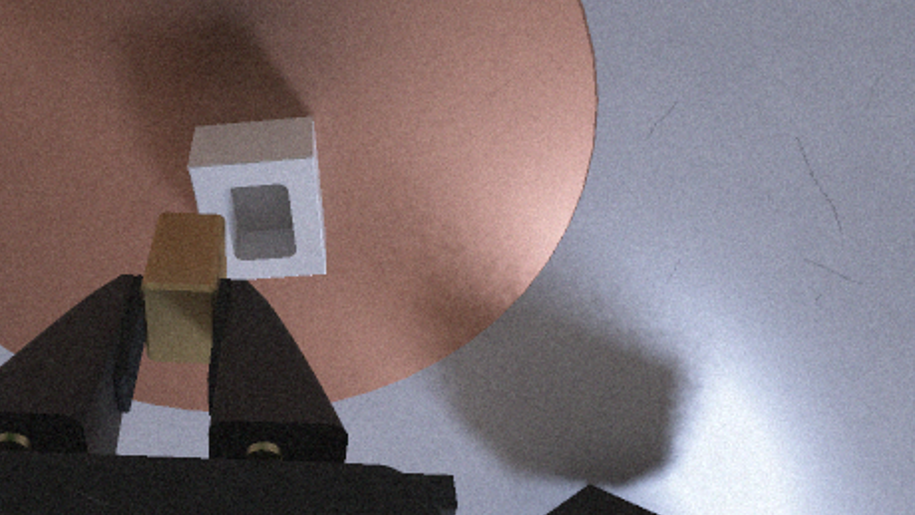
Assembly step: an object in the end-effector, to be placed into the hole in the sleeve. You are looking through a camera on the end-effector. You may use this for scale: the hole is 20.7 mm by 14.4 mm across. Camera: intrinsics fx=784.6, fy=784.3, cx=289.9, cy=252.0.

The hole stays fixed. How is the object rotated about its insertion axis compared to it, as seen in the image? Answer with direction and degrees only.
clockwise 8.5 degrees
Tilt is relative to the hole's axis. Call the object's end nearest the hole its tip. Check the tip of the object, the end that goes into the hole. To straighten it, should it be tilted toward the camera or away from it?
Toward the camera
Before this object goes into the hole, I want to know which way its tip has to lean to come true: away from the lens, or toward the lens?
Toward the lens
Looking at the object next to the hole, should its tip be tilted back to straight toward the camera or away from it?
Its tip should be tilted back toward the camera.
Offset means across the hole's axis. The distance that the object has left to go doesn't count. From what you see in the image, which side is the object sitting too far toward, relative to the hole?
The left
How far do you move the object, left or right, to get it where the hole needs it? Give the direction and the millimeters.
14 mm right
